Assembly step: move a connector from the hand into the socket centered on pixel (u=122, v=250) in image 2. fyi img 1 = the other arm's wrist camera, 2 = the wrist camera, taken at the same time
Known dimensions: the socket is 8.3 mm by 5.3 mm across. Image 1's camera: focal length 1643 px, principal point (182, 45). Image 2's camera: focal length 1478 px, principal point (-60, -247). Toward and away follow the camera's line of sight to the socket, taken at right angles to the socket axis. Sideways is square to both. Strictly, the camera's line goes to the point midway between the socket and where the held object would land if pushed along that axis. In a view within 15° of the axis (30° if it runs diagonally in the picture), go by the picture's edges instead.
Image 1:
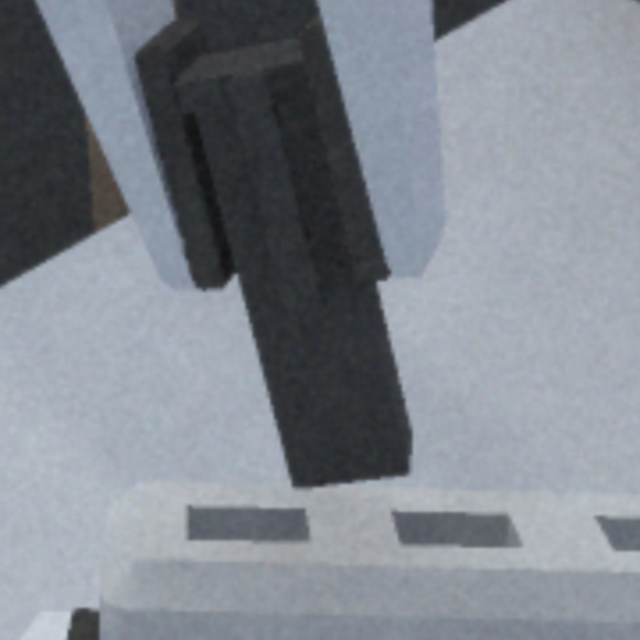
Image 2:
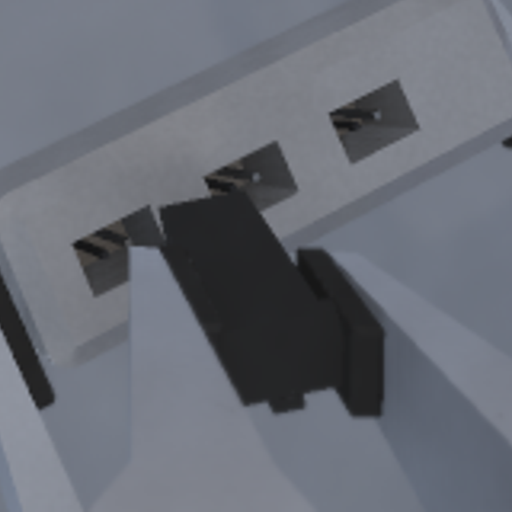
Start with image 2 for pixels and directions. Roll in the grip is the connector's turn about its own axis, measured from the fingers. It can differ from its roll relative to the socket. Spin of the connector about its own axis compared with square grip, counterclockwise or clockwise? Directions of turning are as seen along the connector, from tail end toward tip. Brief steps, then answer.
Across its tip, its midline runs from (163, 232) to (249, 215)
Square in the fingers, that would run from (162, 222) to (250, 225)
So it's rolled about 13° counterclockwise
Answer: Counterclockwise
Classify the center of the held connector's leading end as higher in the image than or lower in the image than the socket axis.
Higher
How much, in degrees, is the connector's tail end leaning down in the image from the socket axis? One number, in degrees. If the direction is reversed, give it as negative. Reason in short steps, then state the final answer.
Tip at (206, 223)
20 mm back along its center line: (251, 307)
If it were straight, that would be at (302, 251)
The difference has a component of 69.7 px down in the image
At about 13.32 px/mm, that's 69.7 / 13.32 = 5.2 mm
Its tail end leans asin(5.2 / 20) = 15° that way, so its tip points up in the image
Answer: 15
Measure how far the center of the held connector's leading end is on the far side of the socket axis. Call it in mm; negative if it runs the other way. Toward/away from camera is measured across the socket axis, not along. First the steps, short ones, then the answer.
Image 2: tip at (206, 223), socket at (122, 250)
Image 1: tip at (354, 465), socket at (247, 523)
Let g be the gap along the axis, d the offset away from image 2's camera, and s the offset downward in image 2
s ≈ -4.7 mm
In image 2 it looks 6.4 mm out along the axis: 0.34 g + 0.94 d + 0.04 s = 6.4
In image 1 it looks 4.2 mm out along the axis: 0.91 g - 0.26 d - 0.33 s = 4.2
Solving: g = 4.5 mm, d = 5.4 mm
Answer: 5.4
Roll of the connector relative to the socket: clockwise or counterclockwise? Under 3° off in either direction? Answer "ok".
Clockwise
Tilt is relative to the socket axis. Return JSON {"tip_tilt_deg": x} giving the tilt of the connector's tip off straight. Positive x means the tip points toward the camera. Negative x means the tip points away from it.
{"tip_tilt_deg": -8}
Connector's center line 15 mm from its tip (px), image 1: (305, 266)
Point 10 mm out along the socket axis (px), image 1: (252, 384)
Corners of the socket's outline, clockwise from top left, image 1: (186, 505), (305, 508), (311, 542), (187, 539)
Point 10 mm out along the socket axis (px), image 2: (159, 265)
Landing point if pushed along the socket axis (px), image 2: (188, 218)
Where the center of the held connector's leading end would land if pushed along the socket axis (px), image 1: (351, 527)
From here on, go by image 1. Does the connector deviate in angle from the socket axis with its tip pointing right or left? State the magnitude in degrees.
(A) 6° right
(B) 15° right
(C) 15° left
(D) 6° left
B
